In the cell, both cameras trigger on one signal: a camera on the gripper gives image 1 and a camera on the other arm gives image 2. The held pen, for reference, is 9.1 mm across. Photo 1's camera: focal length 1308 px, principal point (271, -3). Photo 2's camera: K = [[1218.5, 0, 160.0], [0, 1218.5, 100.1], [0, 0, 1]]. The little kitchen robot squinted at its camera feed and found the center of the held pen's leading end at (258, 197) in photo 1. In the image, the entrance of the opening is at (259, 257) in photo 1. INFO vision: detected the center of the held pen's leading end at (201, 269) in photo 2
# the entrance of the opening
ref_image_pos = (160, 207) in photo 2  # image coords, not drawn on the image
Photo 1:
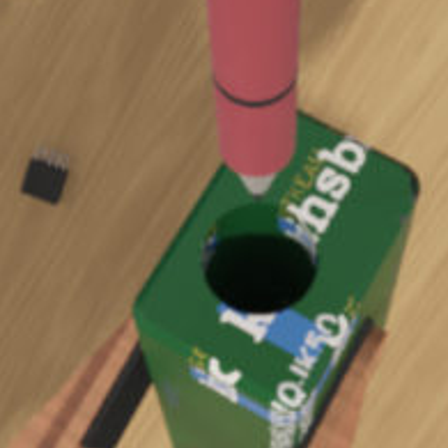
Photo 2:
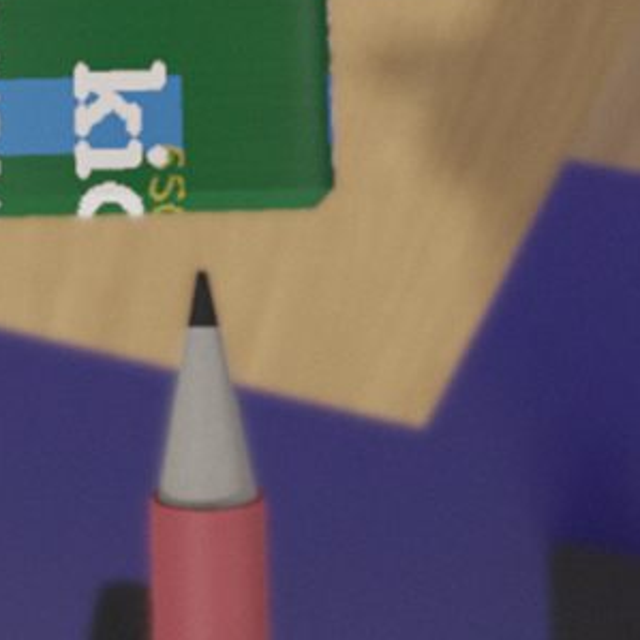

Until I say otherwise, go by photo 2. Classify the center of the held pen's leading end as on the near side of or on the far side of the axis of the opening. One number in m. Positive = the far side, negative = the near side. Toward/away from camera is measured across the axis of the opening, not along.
+0.005

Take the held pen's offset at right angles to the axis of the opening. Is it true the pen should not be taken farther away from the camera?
Yes

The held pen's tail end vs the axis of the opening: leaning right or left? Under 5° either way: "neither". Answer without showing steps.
neither

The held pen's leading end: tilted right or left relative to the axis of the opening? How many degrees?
0°

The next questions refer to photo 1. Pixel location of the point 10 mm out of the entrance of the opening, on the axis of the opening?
(259, 230)

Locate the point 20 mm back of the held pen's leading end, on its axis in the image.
(256, 133)

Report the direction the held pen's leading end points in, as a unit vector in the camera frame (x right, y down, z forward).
[0.00, 0.50, 0.86]

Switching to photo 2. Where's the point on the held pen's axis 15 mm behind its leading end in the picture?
(206, 459)

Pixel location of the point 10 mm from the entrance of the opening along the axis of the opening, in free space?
(163, 340)

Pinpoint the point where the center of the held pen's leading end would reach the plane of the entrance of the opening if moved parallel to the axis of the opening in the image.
(199, 204)

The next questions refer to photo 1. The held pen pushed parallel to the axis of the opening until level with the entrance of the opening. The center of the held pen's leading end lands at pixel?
(258, 212)

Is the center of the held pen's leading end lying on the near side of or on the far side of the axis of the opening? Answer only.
Far side

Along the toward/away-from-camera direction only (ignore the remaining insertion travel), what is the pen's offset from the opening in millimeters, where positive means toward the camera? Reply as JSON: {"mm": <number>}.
{"mm": -6}
